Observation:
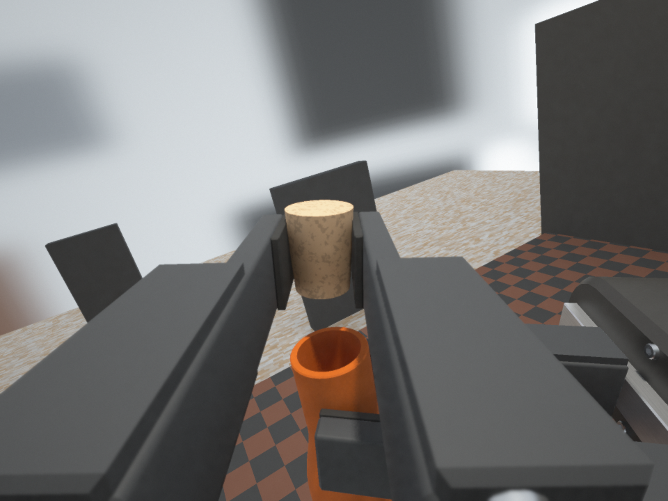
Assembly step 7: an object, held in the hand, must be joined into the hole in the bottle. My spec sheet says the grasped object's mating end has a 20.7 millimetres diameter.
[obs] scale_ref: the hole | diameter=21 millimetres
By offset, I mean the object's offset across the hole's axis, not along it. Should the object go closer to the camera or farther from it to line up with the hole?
Closer
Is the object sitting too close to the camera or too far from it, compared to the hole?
Too far
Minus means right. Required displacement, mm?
2.3 mm
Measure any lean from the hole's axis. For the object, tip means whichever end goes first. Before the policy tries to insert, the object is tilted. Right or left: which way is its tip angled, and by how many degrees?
Left, 8 degrees
